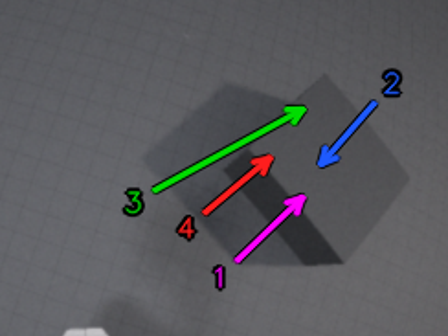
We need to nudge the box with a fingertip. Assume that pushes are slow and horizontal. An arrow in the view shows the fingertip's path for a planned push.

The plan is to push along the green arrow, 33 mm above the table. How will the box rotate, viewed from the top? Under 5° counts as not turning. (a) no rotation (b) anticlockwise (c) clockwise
c
